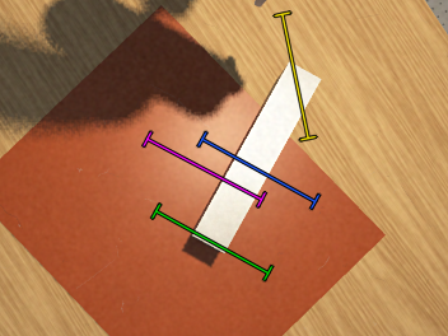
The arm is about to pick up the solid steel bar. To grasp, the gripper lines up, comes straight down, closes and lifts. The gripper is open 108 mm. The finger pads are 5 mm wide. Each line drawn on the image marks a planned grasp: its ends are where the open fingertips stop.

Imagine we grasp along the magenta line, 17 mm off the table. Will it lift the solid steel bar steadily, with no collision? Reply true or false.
false
